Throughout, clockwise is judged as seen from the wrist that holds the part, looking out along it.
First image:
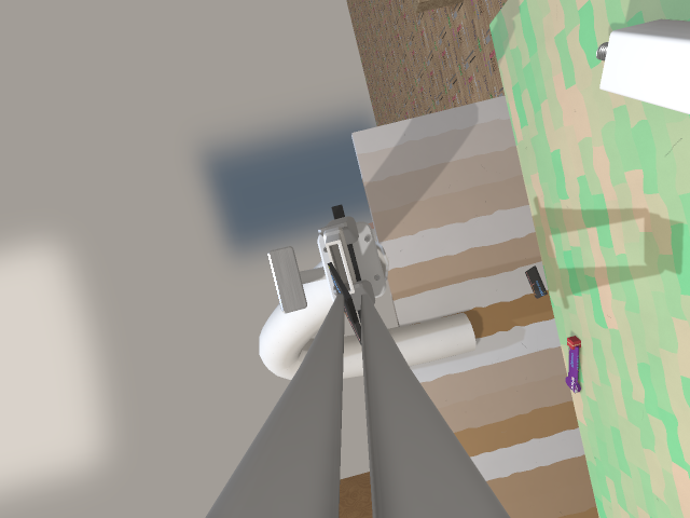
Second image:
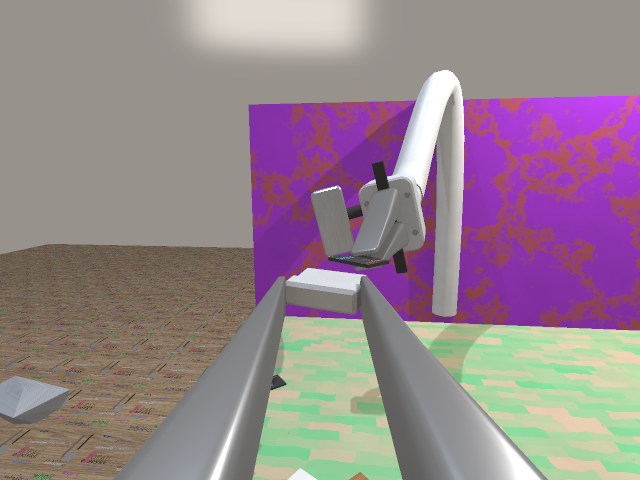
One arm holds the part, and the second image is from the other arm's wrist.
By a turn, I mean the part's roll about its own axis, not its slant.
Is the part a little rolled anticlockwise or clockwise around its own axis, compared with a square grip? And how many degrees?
anticlockwise, 15°
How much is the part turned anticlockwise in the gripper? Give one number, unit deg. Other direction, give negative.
+15
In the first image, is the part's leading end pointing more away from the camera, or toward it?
away
